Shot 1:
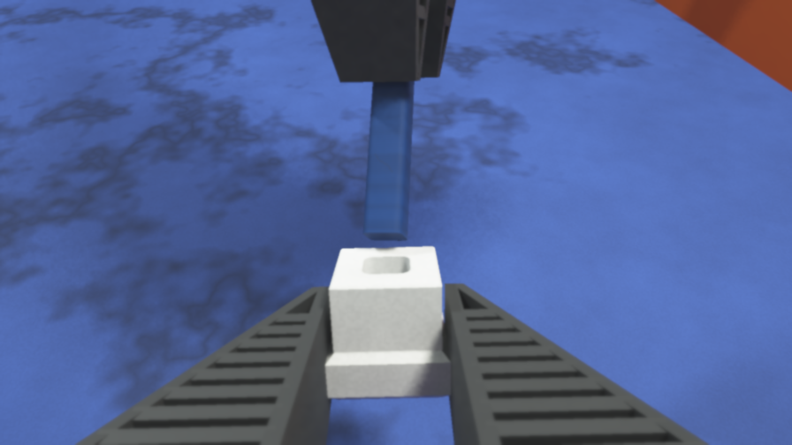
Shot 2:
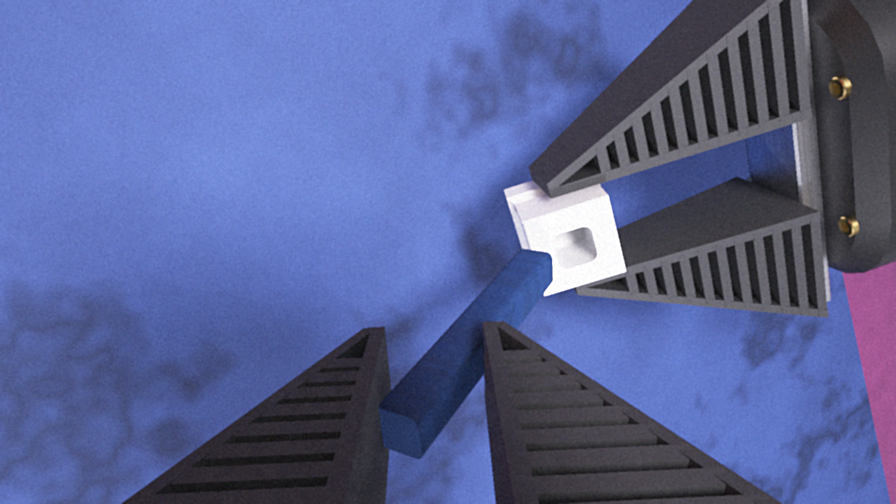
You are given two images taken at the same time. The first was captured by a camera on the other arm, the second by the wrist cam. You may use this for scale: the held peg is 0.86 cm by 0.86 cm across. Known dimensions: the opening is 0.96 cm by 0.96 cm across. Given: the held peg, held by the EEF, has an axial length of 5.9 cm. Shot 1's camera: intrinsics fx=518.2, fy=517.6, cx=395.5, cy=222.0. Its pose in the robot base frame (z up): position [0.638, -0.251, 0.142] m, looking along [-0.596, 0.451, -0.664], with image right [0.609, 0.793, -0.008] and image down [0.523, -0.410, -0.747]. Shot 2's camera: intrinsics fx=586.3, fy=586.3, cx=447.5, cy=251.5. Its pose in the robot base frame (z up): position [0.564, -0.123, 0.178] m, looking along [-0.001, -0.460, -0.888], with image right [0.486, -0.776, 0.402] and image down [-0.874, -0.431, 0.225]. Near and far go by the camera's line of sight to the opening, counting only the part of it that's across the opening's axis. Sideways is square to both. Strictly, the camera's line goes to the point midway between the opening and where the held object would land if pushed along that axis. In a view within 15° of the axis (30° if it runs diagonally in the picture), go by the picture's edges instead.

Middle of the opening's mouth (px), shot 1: x=386, y=264
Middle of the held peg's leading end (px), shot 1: x=385, y=236
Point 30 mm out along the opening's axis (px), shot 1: x=380, y=111
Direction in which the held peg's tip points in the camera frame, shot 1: [-0.05, 0.97, -0.23]
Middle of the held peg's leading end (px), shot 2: x=535, y=266
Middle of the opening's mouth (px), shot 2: x=575, y=248
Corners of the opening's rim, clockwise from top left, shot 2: x=550, y=236, x=590, y=223, x=599, y=259, x=560, y=271
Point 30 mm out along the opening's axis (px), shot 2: x=609, y=310
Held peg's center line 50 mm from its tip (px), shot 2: x=426, y=399
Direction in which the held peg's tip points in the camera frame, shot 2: [0.49, -0.43, 0.76]
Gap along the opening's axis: 2.5 mm
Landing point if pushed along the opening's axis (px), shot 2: x=534, y=262
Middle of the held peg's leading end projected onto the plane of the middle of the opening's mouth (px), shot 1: x=385, y=247
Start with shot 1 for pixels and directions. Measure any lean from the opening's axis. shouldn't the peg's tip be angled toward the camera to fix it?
no
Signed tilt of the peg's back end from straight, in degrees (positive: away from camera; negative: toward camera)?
+30°
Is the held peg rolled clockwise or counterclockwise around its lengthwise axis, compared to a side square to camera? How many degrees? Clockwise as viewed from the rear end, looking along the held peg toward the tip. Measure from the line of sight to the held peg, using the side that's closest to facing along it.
Clockwise, 14°
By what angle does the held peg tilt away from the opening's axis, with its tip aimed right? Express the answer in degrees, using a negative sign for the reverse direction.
-5
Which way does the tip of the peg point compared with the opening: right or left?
Left
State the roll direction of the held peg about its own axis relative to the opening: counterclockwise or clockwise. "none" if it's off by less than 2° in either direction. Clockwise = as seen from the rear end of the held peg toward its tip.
Clockwise
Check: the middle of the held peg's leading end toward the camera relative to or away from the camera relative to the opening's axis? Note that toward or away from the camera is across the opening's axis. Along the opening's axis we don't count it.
Away
